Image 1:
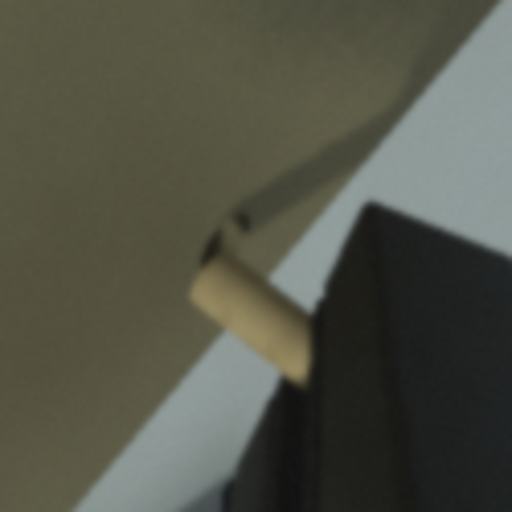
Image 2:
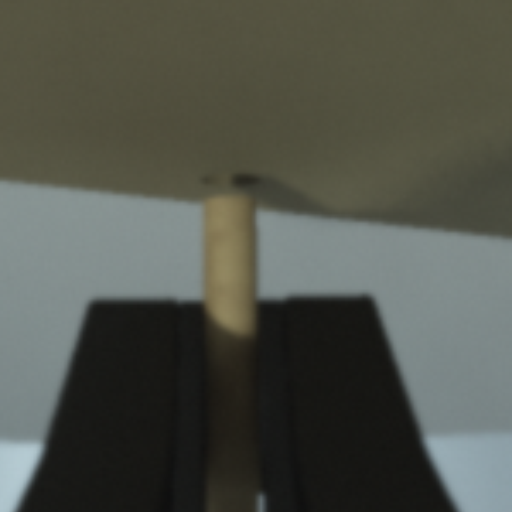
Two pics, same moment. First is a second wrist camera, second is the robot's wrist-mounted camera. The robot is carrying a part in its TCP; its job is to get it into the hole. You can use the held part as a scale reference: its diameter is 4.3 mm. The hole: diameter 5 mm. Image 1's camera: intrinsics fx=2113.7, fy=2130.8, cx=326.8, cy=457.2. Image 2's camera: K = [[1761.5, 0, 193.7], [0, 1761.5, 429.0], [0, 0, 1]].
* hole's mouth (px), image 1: [225, 243]
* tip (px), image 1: [213, 277]
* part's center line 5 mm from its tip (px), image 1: [267, 320]
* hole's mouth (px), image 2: [231, 180]
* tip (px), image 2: [229, 201]
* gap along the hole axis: 3 mm
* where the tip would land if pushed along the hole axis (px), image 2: [228, 168]
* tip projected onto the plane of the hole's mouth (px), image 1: [185, 255]

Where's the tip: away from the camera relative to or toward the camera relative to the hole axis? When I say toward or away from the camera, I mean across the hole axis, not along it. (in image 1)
toward

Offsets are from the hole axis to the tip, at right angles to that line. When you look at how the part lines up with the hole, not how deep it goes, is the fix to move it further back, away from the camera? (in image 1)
Yes
